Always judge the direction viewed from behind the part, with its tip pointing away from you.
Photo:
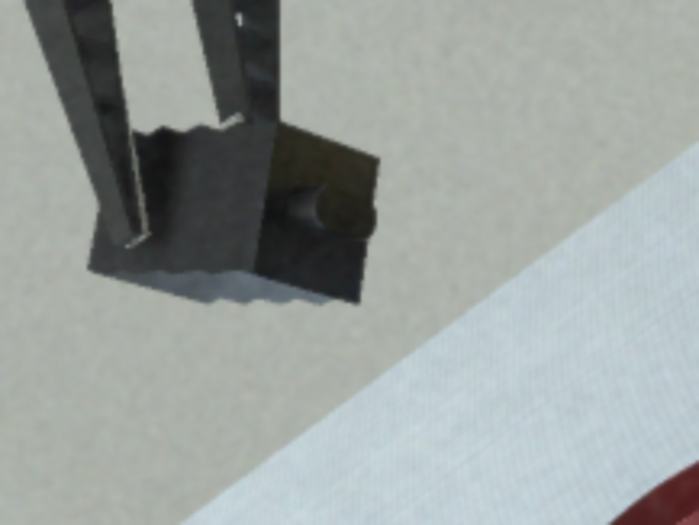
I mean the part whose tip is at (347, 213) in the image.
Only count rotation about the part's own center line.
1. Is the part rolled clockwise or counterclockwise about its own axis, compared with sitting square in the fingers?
Counterclockwise
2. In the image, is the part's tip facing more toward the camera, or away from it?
Toward
